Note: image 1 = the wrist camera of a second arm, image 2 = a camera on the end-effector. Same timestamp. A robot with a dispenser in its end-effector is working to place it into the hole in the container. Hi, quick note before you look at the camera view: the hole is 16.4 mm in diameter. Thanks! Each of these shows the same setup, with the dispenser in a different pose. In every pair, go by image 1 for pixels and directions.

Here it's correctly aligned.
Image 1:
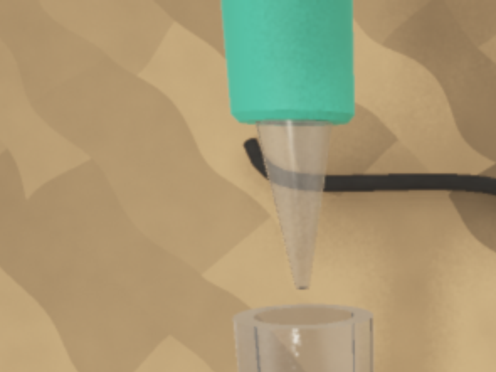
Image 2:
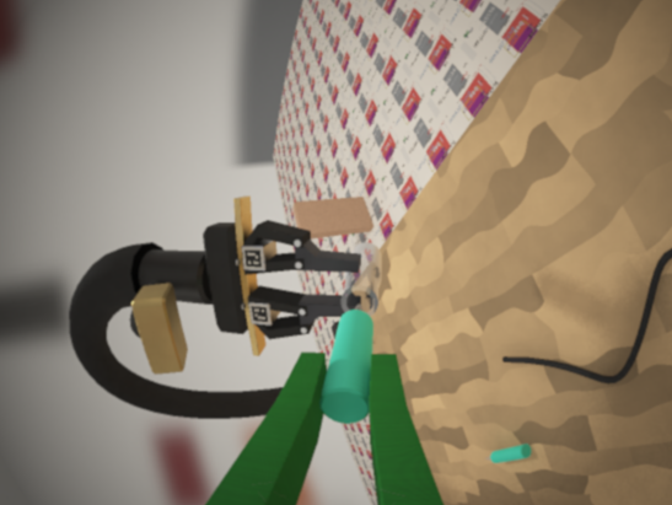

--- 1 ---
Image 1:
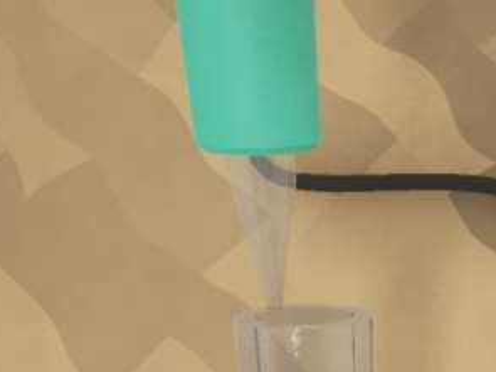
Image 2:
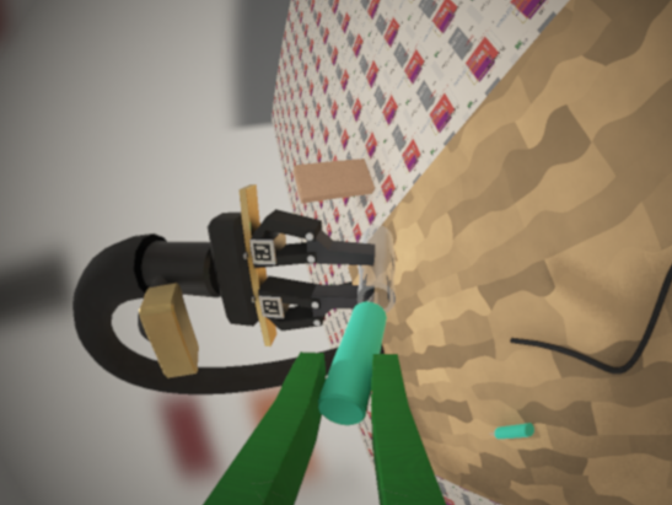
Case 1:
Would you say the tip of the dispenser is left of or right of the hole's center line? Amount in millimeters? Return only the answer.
5 mm left
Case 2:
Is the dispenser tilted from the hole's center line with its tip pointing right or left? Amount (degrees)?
1 degree right
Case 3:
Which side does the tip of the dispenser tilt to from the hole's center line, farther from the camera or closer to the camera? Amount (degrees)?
8 degrees farther
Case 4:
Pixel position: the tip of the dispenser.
(275, 309)
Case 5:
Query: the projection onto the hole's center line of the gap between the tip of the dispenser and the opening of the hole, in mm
1
